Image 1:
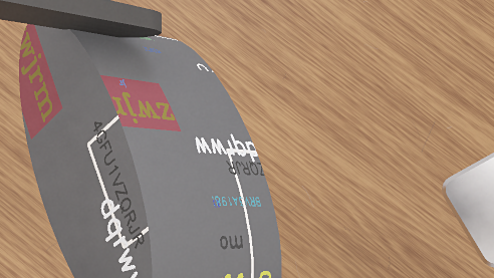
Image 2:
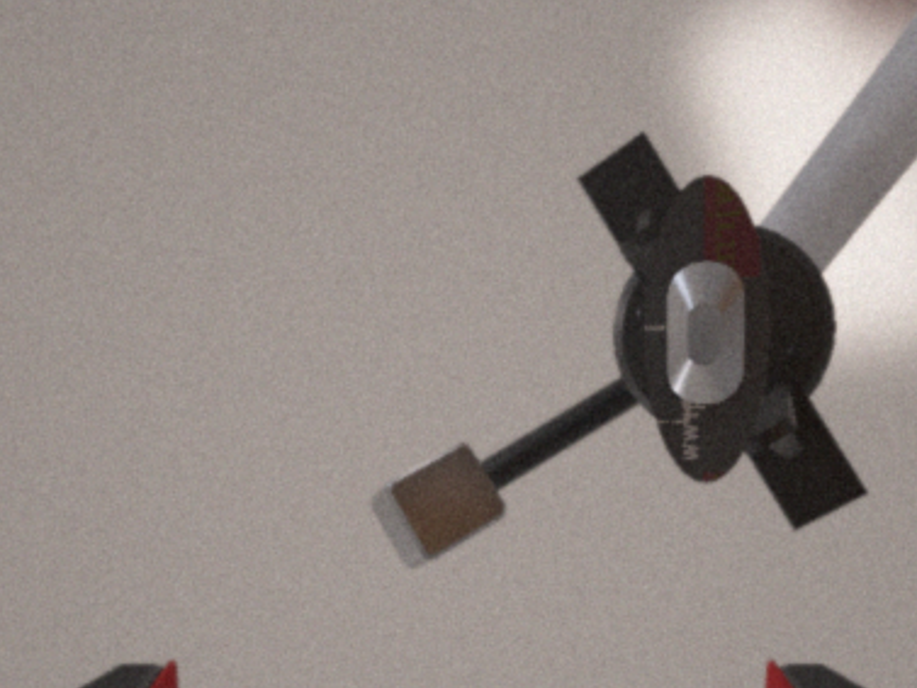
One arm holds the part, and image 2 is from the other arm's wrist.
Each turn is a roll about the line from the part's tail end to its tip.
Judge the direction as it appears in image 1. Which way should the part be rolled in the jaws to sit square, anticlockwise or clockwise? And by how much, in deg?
Clockwise, 31°
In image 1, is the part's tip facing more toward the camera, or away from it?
Away
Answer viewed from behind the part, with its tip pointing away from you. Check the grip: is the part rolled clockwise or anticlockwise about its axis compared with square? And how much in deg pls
Anticlockwise, 31°
